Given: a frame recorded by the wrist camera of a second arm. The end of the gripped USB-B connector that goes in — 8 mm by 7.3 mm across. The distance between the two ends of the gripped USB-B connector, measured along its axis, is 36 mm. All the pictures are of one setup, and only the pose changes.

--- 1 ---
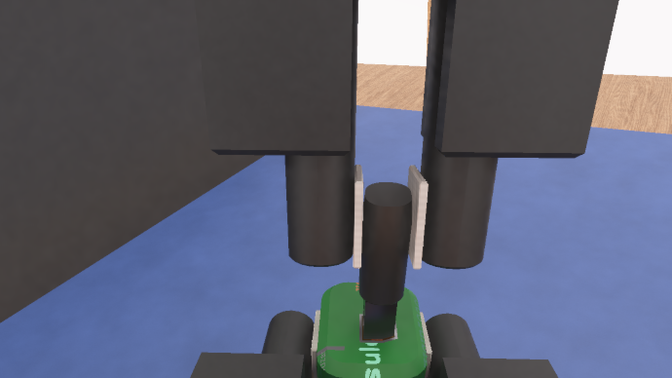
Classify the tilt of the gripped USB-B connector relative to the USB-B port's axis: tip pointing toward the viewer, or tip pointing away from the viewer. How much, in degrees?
0.0 degrees
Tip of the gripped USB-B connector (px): (378, 327)

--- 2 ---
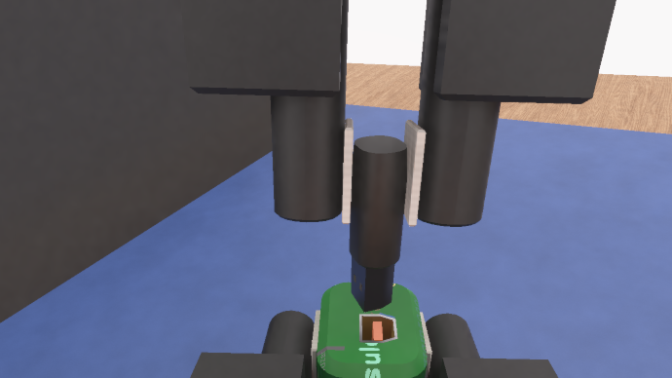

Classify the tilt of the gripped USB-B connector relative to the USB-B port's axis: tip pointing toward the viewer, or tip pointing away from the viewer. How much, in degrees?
Toward, 3.5 degrees
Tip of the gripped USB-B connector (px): (371, 299)

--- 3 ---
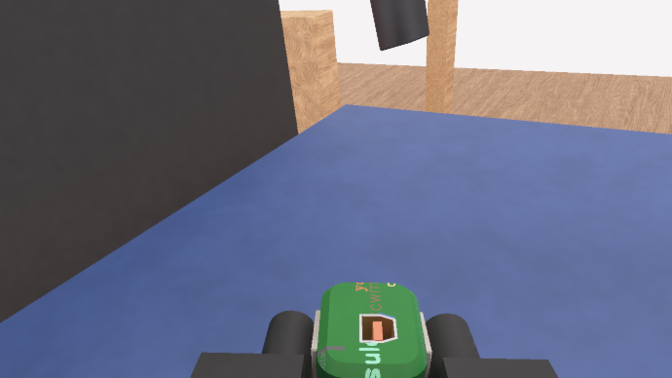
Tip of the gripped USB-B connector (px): (403, 38)

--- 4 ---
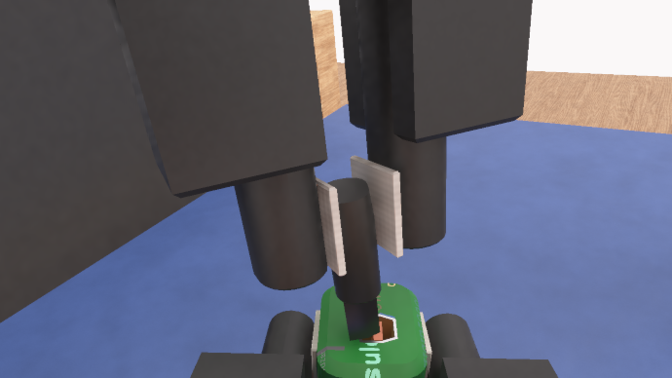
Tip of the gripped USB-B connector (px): (363, 327)

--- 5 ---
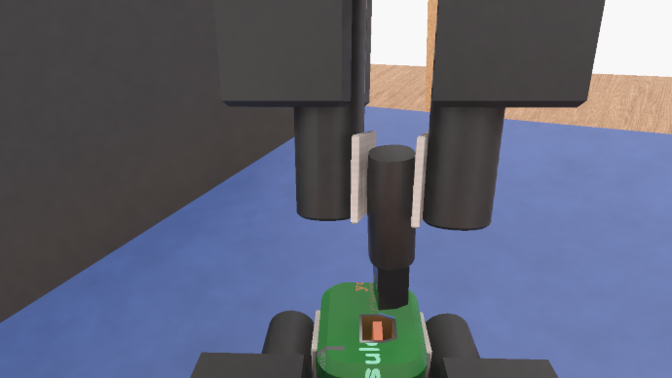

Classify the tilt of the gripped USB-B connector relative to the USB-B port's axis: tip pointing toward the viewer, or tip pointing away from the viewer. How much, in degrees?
Toward, 3.6 degrees
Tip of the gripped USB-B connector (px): (390, 299)

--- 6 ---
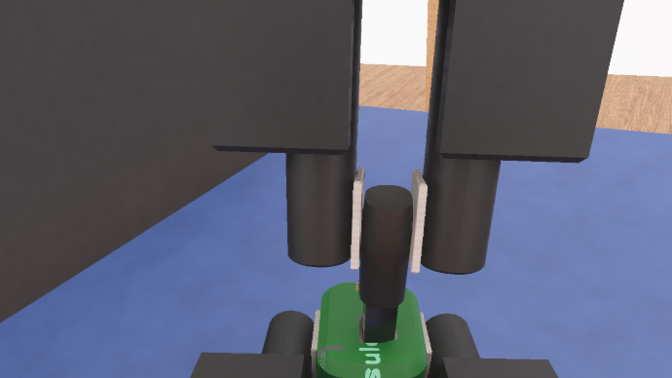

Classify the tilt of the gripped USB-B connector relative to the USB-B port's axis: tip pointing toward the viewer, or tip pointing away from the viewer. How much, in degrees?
0.0 degrees
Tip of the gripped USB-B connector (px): (378, 331)

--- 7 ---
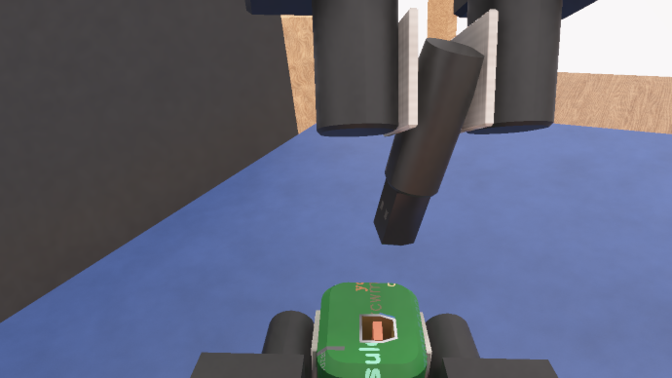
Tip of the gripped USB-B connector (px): (393, 235)

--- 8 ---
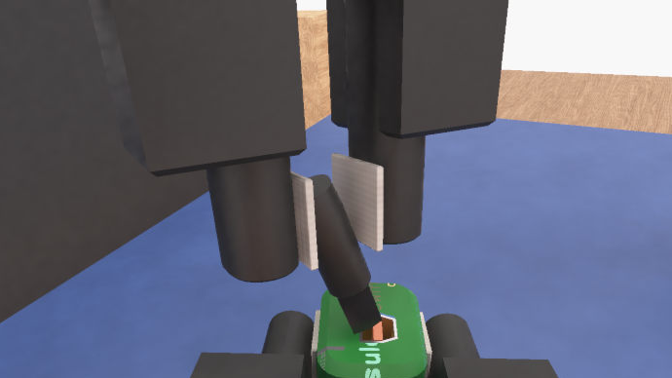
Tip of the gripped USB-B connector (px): (365, 318)
